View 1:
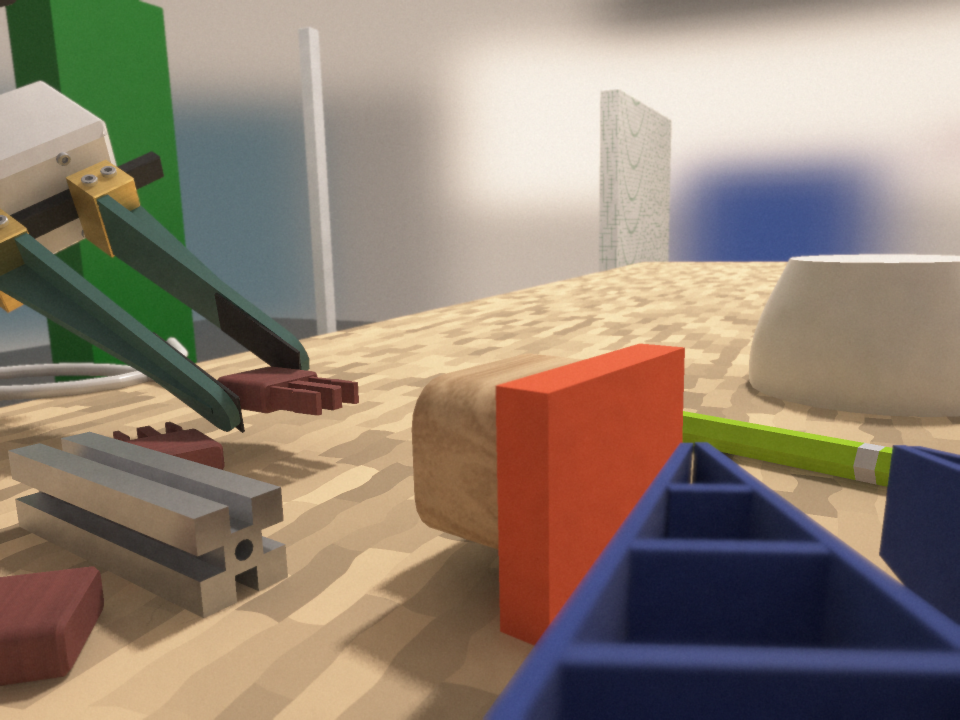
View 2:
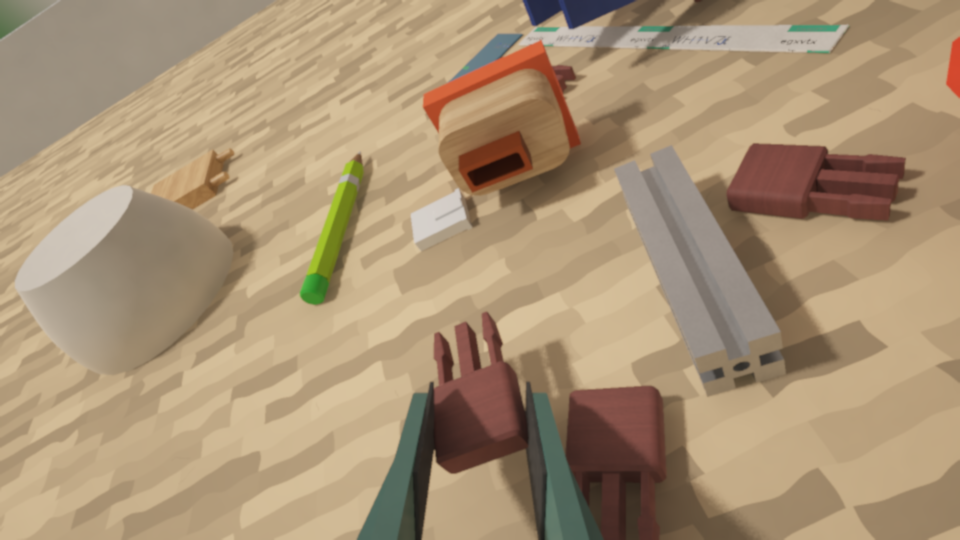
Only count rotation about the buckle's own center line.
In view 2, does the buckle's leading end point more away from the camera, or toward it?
away
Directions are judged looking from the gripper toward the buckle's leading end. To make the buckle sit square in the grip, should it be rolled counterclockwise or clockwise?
clockwise
